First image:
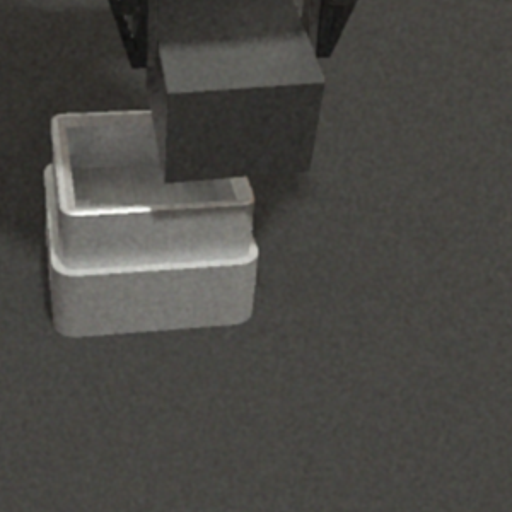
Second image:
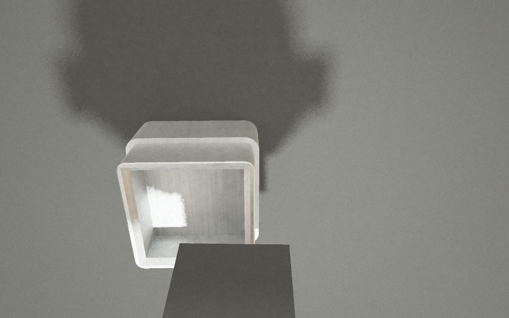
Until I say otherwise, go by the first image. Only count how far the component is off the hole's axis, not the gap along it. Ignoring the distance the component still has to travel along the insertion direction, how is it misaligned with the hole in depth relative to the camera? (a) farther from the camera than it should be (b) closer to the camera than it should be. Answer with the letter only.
b
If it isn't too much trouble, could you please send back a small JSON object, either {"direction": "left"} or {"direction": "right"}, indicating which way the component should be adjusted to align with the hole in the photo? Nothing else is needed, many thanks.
{"direction": "left"}
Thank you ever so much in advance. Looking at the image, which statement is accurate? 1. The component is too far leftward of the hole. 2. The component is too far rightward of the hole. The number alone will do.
2
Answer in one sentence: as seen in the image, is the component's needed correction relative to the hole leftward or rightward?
Its needed correction is leftward.
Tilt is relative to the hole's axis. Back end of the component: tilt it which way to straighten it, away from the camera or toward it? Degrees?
Away from the camera, 13°
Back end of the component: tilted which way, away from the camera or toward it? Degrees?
Toward the camera, 13°
